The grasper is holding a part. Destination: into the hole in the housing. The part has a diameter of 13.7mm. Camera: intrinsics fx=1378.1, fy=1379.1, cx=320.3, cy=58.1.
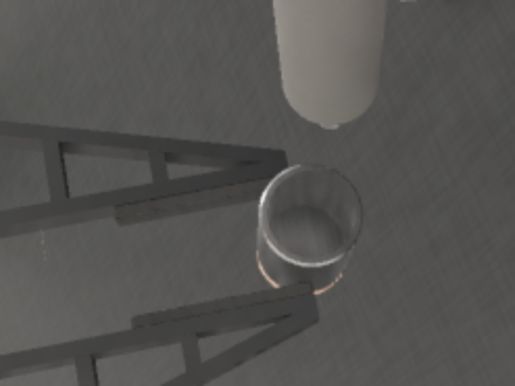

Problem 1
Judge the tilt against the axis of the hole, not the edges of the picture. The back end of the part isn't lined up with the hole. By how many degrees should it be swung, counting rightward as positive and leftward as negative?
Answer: +4°
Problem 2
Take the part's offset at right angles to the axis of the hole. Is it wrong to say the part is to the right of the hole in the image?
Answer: No
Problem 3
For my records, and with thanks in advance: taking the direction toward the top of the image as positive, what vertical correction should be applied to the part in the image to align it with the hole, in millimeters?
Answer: -10 mm
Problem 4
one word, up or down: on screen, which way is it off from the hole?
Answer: up
